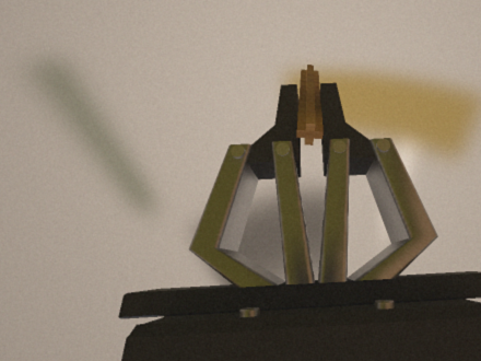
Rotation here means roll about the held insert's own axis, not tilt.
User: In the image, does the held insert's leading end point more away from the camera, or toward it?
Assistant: away
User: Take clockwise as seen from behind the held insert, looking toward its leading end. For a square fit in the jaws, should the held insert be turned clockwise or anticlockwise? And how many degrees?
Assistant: anticlockwise, 7 deg
